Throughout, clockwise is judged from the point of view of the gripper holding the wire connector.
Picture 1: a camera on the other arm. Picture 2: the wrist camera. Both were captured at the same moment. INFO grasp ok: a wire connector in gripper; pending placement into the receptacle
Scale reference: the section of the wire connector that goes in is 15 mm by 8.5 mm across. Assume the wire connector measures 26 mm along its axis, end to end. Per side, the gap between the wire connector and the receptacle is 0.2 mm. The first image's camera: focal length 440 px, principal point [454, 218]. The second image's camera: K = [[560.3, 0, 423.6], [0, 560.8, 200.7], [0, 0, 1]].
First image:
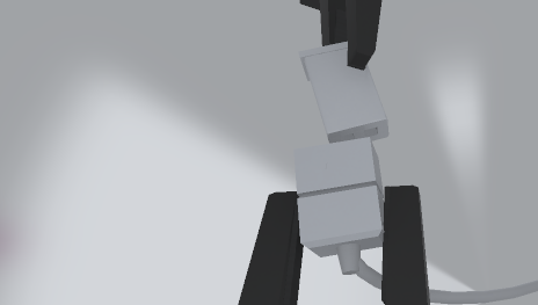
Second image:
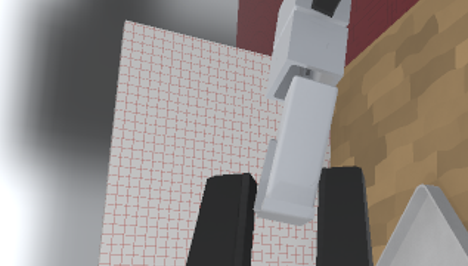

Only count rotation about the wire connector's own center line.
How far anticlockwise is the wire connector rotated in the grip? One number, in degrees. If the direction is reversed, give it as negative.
-22
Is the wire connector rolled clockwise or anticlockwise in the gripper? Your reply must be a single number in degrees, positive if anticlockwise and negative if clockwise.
-22
